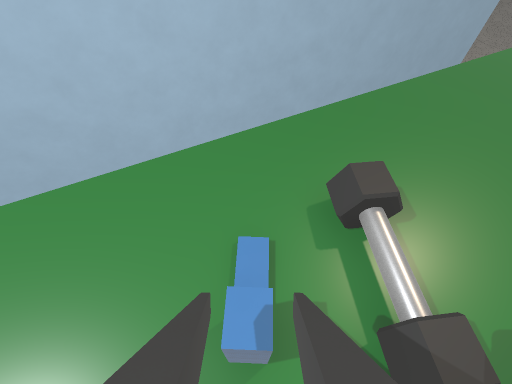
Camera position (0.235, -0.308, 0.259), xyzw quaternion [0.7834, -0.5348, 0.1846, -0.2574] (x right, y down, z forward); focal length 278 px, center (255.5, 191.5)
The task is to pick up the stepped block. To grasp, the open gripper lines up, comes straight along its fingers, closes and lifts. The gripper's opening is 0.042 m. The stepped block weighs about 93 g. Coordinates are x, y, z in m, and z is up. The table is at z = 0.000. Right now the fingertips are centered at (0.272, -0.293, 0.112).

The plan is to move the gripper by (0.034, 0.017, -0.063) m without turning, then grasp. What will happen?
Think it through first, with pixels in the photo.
Open fingertips: (220, 274) and (274, 274)
Their height above the table: 0.049 m
Way in: clear.
The fingers overlap it by 0.044 m from their tips.
Width at the pads: 0.031 m
Once gripped, the pads press on it head-on.
Weight: about 93 g
Center of mass: (249, 314)
The pads can hold that.
Answer: It's held firmly, and lifts cleanly.

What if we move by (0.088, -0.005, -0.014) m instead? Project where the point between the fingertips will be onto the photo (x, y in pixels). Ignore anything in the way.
(302, 193)

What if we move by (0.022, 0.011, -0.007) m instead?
(248, 262)

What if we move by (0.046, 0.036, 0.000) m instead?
(224, 210)

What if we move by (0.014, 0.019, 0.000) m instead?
(228, 264)
